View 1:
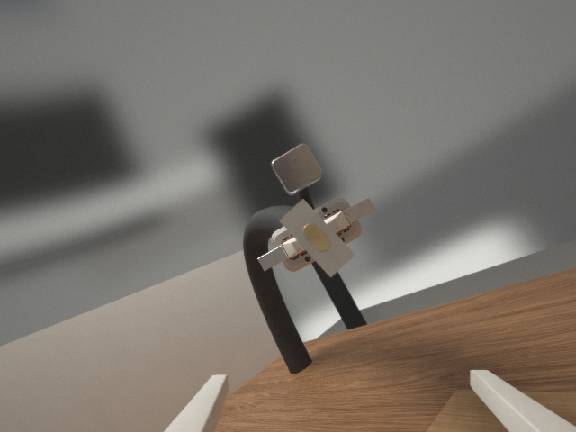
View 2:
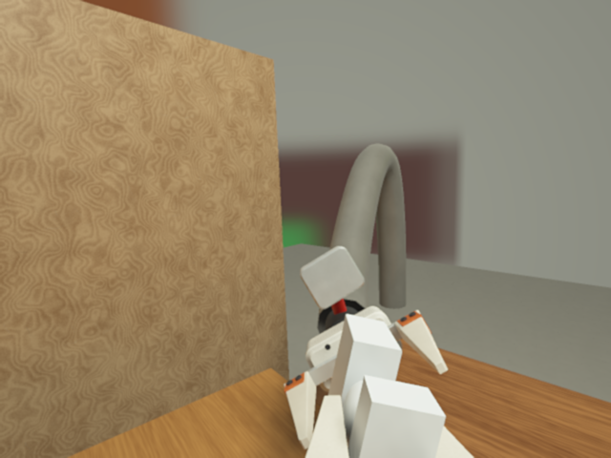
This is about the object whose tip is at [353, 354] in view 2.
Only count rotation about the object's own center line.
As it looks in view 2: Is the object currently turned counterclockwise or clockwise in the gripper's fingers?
clockwise

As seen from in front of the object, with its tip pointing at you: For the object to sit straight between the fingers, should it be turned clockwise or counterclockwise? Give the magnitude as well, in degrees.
14° clockwise

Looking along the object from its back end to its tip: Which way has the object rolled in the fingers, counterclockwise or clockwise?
clockwise

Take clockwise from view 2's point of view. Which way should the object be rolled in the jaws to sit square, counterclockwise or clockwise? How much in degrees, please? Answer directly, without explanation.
14° counterclockwise
